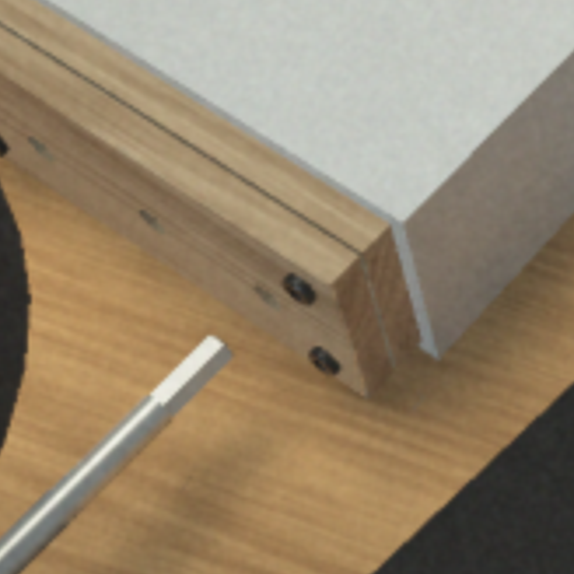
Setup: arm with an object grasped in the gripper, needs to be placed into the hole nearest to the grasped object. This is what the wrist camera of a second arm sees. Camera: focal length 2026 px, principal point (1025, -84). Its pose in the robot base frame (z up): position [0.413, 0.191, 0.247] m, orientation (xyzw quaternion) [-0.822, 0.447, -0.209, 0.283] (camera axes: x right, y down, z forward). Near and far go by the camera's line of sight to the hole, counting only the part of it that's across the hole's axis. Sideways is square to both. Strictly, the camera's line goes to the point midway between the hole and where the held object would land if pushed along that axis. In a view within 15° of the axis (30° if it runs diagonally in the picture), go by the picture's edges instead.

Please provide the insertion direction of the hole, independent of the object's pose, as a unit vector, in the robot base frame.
[1.00, 0.00, 0.00]

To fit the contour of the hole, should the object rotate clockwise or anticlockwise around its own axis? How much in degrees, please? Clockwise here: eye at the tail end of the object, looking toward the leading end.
Unclear from this view: probably between 6° clockwise and 39° anticlockwise. A closer look or another angle would help.

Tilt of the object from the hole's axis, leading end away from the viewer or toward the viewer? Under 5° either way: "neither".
neither

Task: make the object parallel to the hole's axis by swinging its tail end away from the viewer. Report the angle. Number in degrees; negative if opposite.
0

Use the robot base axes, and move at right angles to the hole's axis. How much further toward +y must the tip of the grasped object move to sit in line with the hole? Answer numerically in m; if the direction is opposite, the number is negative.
0.000

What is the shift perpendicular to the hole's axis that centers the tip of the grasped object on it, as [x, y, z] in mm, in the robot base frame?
[0.0, 0.2, 0.0]
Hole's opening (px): (268, 298)
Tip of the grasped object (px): (221, 345)
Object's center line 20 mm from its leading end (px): (94, 472)
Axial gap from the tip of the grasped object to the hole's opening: 0.008 m
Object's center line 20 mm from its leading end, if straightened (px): (94, 472)
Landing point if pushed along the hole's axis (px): (269, 298)
